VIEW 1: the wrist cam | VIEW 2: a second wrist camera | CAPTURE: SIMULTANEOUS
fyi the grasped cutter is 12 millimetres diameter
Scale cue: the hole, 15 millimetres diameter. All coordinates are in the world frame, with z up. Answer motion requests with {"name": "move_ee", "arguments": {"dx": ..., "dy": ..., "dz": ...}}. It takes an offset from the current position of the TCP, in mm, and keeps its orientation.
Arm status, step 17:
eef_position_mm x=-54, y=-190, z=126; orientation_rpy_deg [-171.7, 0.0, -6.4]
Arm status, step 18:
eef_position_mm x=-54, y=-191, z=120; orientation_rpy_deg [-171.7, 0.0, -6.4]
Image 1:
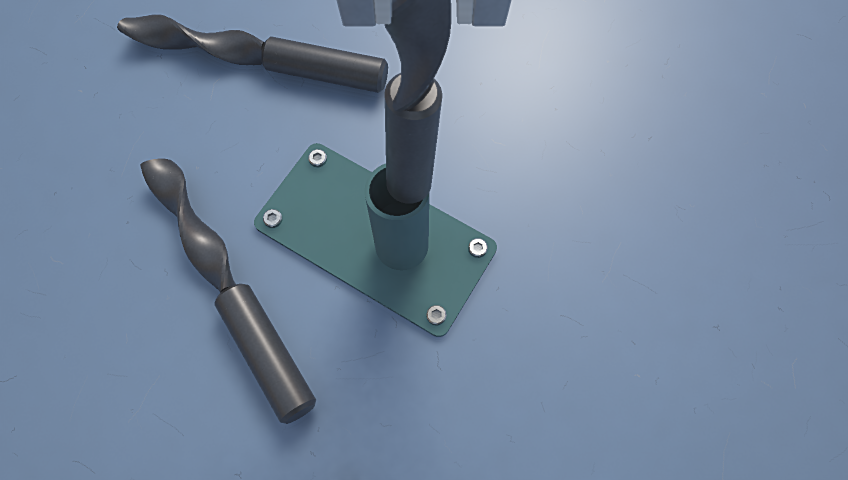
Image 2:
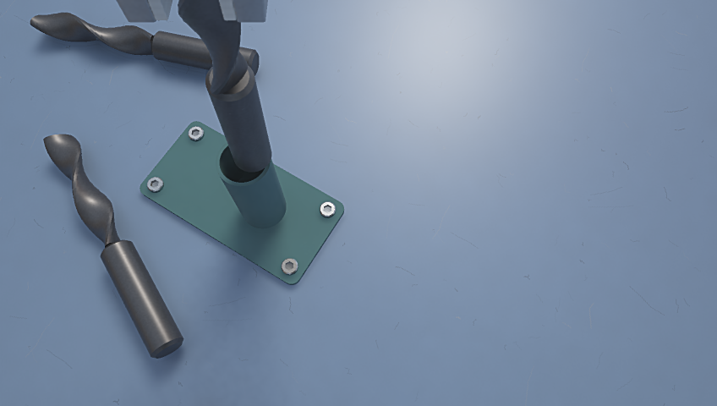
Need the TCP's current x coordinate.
-54

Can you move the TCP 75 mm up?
{"name": "move_ee", "arguments": {"dx": 0, "dy": 0, "dz": 75}}

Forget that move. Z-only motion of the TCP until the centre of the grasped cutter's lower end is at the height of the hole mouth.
{"name": "move_ee", "arguments": {"dx": 0, "dy": 0, "dz": 0}}

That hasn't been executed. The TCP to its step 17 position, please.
{"name": "move_ee", "arguments": {"dx": 0, "dy": 1, "dz": 6}}
